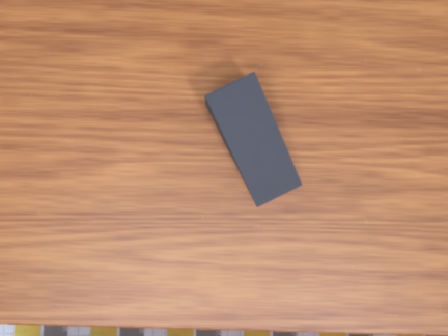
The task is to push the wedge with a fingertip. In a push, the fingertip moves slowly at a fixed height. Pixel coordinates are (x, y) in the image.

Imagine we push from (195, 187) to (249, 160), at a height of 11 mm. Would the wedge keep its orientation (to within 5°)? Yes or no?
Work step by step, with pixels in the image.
In the image, it goes mostly right.
The center of mass is at (247, 127).
The push's line passes below the center of mass.
Pushing right, below the center of mass, turns it counterclockwise.
Answer: No
